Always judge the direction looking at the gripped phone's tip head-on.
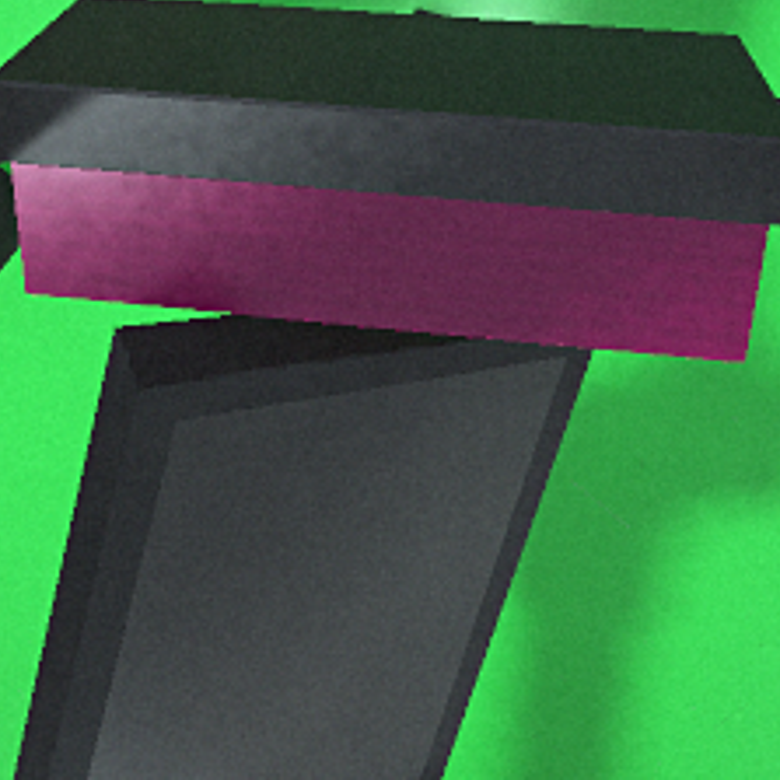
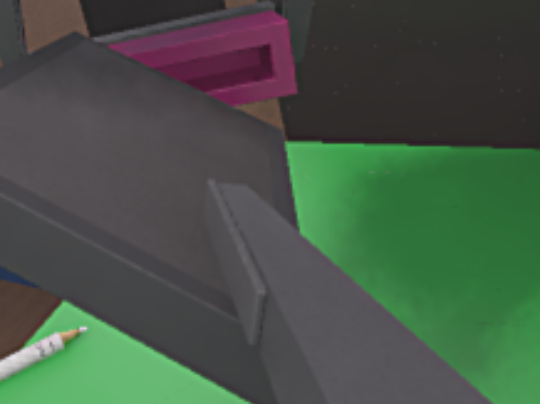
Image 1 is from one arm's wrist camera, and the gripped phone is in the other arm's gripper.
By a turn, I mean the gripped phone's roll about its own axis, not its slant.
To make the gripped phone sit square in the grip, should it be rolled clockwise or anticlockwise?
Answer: Clockwise
